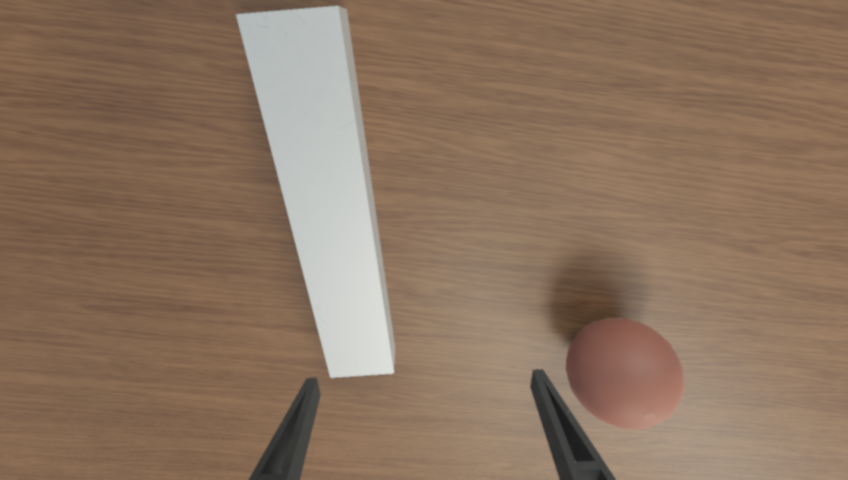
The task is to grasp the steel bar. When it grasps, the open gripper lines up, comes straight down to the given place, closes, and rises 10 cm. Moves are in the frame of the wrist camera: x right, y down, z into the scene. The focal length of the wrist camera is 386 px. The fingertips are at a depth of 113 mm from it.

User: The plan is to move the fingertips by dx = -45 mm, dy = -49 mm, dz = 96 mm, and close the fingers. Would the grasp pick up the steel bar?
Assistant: Yes.

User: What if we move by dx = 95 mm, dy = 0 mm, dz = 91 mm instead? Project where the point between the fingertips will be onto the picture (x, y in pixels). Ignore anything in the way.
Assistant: [604, 318]

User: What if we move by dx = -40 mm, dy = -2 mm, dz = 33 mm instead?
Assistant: [319, 345]
